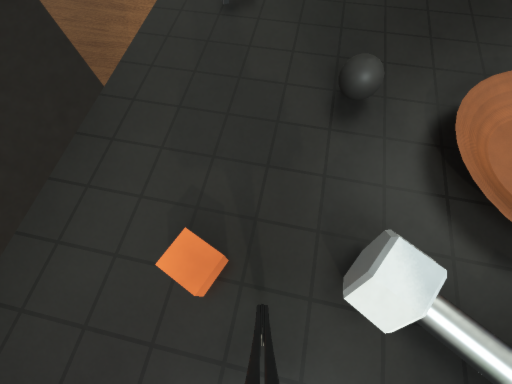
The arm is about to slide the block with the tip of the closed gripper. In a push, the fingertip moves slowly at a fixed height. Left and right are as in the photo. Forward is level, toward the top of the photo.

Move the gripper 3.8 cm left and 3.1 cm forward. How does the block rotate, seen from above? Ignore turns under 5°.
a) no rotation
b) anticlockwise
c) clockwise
b
